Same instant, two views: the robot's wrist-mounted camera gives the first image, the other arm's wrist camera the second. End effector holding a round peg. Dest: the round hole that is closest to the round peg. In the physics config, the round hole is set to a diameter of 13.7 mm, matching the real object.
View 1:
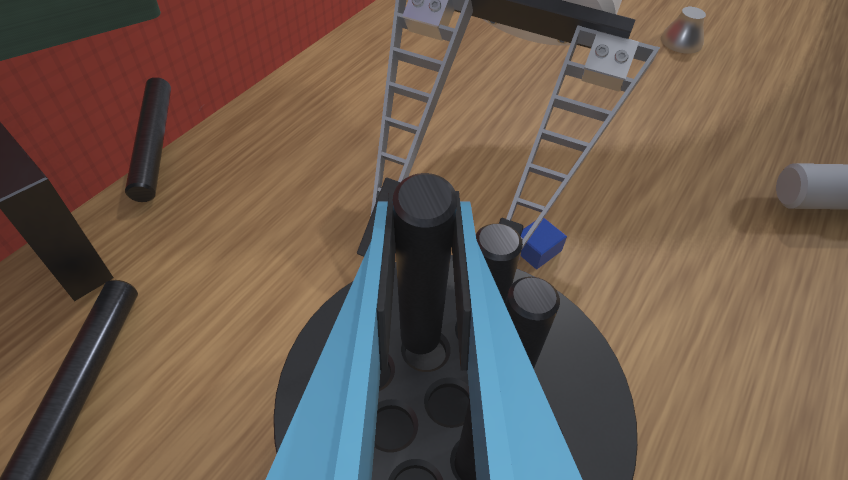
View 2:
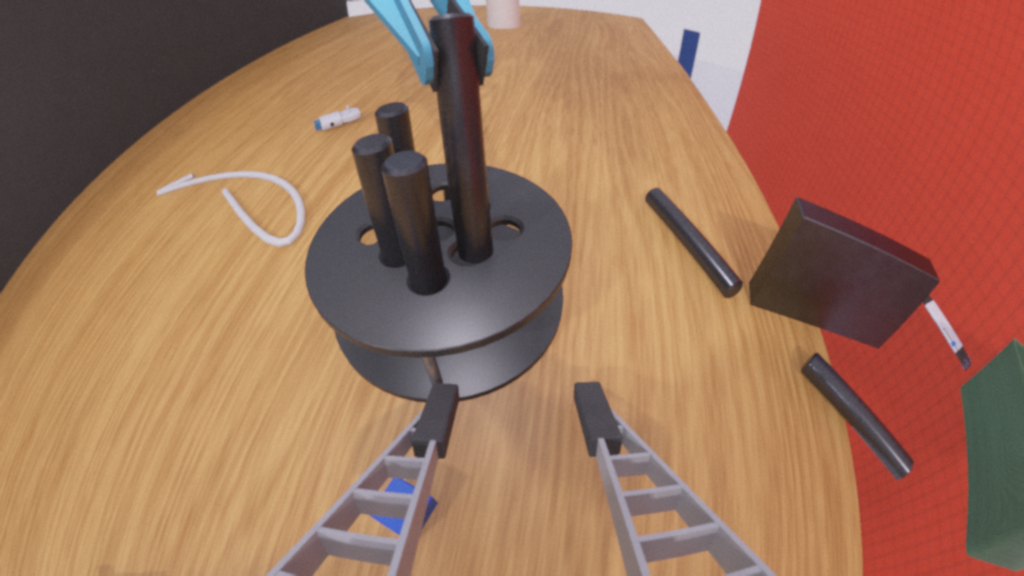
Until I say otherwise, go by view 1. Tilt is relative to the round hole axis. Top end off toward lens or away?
toward
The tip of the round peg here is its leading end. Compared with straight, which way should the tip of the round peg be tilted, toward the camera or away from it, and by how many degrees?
Toward the camera, 10°
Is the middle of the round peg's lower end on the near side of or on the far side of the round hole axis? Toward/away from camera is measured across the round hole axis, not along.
Far side
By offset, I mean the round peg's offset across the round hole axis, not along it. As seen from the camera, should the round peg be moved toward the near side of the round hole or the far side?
near
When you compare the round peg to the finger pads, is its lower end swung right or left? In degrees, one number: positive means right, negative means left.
-1
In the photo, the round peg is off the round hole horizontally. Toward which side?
The left side
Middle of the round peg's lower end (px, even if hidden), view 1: (420, 336)
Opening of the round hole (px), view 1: (425, 349)
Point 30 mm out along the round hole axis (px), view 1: (429, 299)
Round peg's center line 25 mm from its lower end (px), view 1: (421, 307)
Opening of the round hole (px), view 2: (468, 251)
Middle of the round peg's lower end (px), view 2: (476, 255)
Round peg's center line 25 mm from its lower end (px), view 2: (469, 194)
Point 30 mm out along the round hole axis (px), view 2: (461, 186)
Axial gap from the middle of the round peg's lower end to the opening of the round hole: 0.1 cm
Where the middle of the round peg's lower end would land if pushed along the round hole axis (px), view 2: (476, 257)
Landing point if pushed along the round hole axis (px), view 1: (420, 337)
